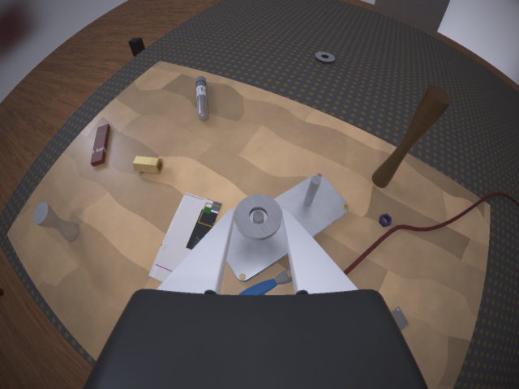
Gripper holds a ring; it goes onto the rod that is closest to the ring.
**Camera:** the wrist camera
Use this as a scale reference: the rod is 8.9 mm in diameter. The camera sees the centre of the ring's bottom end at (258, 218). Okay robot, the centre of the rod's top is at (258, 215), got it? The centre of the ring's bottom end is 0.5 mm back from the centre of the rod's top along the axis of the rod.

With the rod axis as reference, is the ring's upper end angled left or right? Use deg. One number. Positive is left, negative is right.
1
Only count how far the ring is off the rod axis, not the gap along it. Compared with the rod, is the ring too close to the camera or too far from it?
Too close
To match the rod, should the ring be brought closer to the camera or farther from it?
Farther
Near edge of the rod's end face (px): (258, 220)
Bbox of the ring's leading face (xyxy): [235, 197, 281, 240]
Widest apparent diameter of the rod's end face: 11 px
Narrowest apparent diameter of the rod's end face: 10 px
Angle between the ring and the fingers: 49°
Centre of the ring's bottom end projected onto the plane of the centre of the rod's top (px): (258, 218)
